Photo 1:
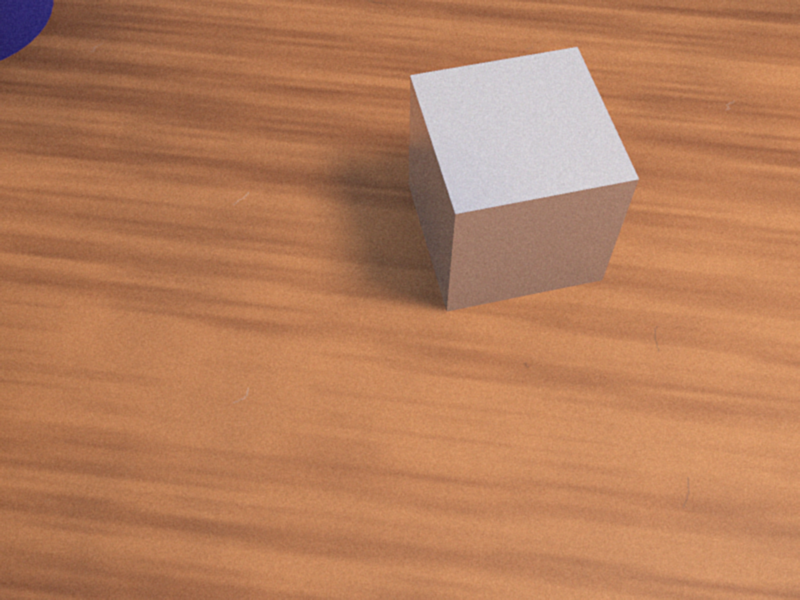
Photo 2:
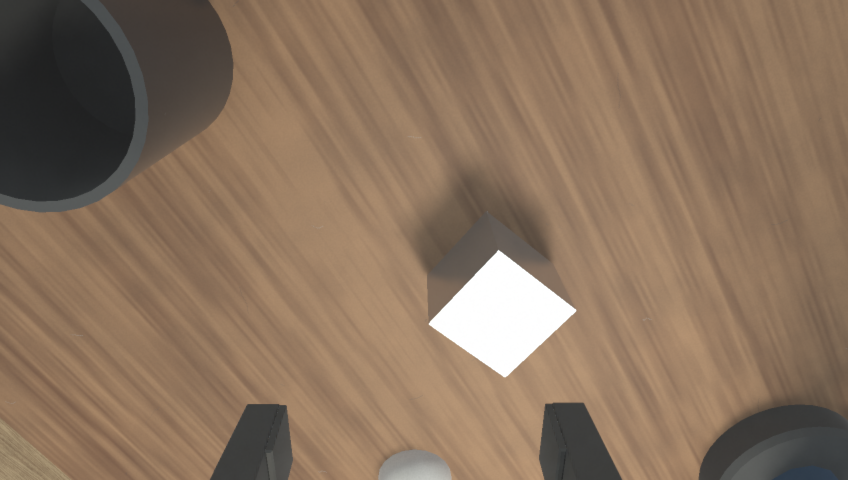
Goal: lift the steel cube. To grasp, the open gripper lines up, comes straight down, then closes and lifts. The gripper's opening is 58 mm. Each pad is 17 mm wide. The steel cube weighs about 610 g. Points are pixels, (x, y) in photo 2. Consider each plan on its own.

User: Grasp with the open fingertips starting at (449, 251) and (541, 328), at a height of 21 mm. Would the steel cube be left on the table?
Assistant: No.

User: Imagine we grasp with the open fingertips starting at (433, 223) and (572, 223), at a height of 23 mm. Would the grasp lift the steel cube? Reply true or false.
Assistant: false

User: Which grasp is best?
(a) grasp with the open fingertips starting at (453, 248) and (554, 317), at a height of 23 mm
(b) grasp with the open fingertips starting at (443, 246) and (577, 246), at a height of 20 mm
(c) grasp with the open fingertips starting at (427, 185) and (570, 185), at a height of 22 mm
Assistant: (a)

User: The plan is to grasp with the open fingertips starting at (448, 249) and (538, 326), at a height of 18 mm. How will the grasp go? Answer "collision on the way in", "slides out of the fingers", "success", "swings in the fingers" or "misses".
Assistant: success

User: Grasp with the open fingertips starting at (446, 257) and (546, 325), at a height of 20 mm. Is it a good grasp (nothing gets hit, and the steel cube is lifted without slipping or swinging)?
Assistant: Yes.

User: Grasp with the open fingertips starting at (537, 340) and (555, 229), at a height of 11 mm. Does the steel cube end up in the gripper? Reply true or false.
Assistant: false

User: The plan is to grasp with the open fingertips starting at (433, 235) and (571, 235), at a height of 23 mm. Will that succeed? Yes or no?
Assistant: No

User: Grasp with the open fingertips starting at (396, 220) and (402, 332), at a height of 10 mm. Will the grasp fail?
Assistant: Yes.

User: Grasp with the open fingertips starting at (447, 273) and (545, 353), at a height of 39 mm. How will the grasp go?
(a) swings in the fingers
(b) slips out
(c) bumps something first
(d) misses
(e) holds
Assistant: e

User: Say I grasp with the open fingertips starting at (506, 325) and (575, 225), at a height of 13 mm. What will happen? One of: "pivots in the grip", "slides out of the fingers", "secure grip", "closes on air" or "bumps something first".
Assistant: bumps something first
